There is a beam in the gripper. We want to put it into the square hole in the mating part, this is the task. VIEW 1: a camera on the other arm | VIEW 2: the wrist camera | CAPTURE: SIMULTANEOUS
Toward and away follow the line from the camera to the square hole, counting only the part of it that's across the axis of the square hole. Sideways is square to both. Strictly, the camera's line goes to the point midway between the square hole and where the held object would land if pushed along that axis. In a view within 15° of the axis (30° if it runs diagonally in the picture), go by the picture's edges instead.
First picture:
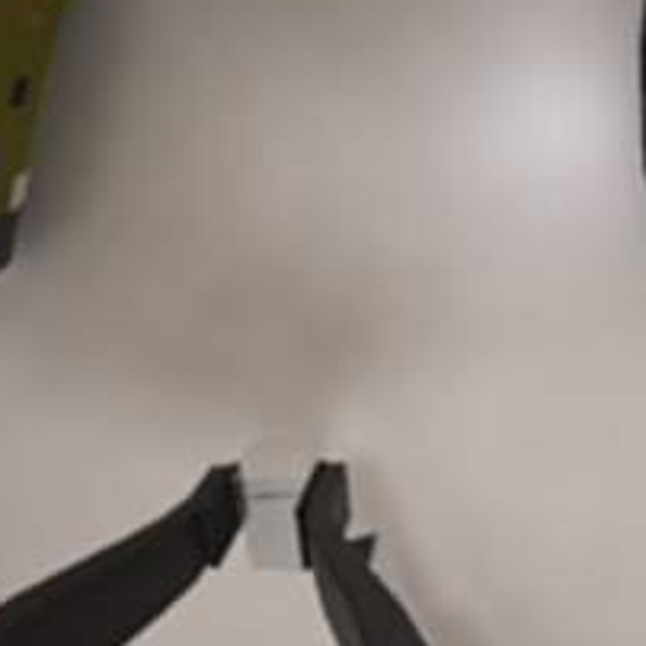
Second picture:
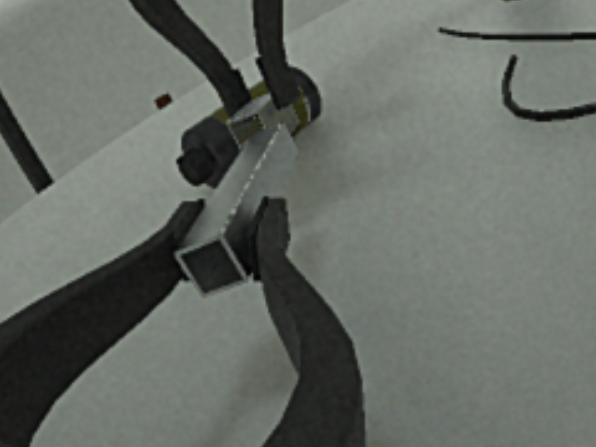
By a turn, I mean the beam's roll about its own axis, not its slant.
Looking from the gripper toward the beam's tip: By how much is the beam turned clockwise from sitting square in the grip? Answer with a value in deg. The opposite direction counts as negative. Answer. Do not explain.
-21.1
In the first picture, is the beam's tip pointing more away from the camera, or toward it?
Toward
